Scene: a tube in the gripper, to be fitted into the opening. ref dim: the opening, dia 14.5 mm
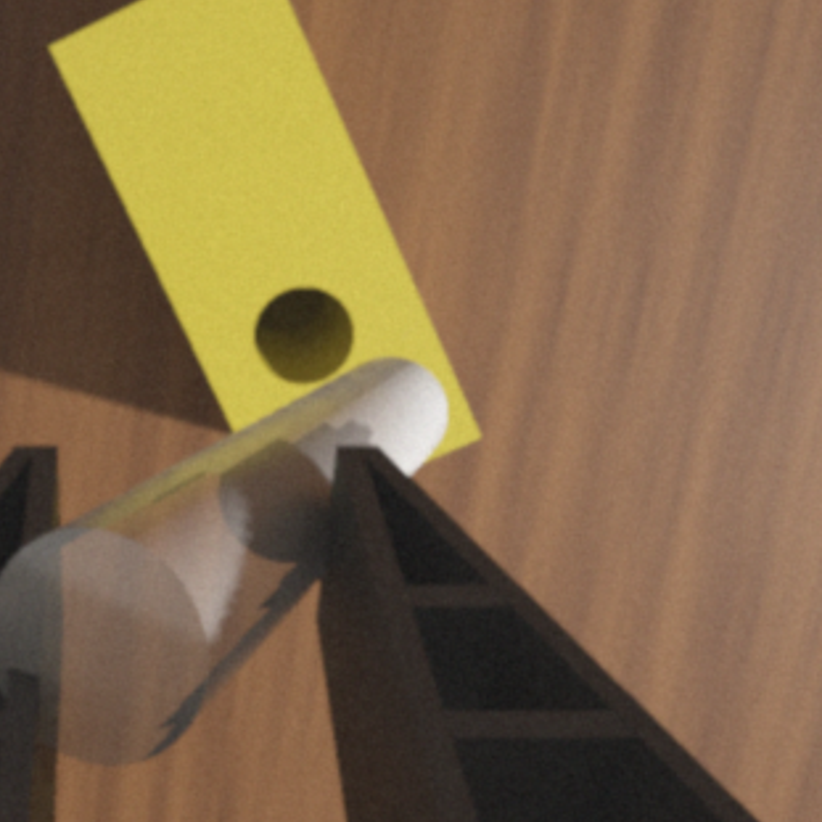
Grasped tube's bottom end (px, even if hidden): [392, 410]
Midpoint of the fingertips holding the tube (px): [193, 536]
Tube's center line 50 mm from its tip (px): [266, 509]
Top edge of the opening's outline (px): [305, 286]
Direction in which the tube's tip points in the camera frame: [0.38, -0.09, 0.92]
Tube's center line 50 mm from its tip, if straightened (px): [507, 602]
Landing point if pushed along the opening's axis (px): [341, 325]
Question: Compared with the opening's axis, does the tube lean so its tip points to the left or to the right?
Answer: Right
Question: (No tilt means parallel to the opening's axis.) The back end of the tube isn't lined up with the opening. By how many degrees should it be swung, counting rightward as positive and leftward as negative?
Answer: +19°
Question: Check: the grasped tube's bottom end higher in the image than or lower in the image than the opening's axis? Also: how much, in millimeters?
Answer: Higher, 2 mm
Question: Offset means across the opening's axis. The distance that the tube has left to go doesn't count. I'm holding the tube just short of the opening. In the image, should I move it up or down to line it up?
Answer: down
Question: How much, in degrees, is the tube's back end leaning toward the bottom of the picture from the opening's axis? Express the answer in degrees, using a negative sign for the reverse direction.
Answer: -6
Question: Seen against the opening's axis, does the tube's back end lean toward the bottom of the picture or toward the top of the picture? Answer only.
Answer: Up
